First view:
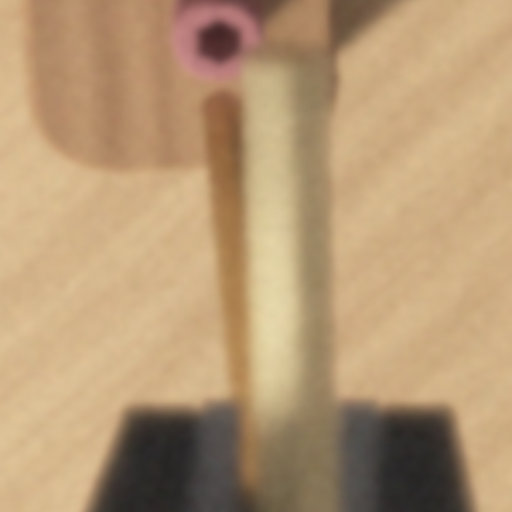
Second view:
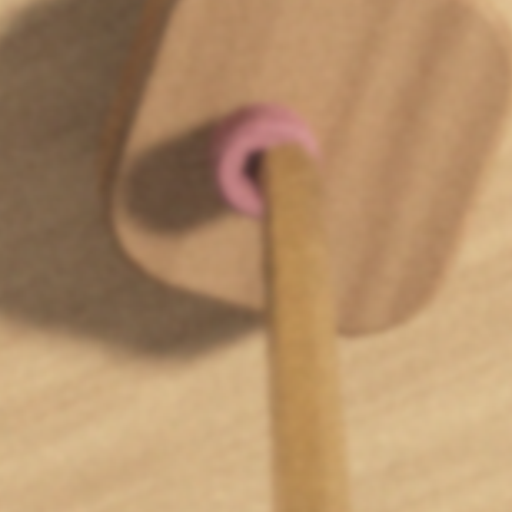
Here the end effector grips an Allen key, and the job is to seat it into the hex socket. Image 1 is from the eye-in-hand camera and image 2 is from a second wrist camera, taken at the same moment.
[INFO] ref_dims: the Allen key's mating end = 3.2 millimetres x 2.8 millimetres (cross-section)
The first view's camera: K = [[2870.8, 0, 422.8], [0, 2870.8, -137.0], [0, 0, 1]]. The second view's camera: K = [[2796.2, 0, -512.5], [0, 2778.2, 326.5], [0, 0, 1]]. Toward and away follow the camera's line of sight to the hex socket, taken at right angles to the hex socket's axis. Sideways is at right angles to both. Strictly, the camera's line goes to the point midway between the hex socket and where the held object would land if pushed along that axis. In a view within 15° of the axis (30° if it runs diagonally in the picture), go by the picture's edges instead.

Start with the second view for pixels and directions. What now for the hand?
Swing the Allen key's rear end 6° right and 7° towards the camera, pivoting on its tip. Shift the Allen key 1.2 mm left and 1.7 mm away from the camera. Then slide it straight in.
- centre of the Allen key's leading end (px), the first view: (223, 111)
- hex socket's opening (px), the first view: (219, 42)
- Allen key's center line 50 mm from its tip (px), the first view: (265, 450)
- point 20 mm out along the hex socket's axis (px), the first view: (228, 192)
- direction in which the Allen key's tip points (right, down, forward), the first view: [-0.11, -0.22, 0.97]
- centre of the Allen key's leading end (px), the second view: (289, 164)
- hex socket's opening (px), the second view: (267, 172)
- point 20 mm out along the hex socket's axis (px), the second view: (303, 275)
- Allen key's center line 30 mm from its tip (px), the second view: (306, 425)
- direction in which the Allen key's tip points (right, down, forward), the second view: [0.22, -0.44, 0.87]
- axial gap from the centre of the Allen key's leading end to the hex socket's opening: 5.8 mm
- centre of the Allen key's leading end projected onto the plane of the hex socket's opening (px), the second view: (279, 138)
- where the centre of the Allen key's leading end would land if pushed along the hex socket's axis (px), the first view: (220, 70)

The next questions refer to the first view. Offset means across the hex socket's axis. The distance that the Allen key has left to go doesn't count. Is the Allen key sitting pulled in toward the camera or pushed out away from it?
Pushed out away from the camera, 2.0 mm.

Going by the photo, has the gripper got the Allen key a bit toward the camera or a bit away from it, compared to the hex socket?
A bit away from the camera, 2.0 mm.
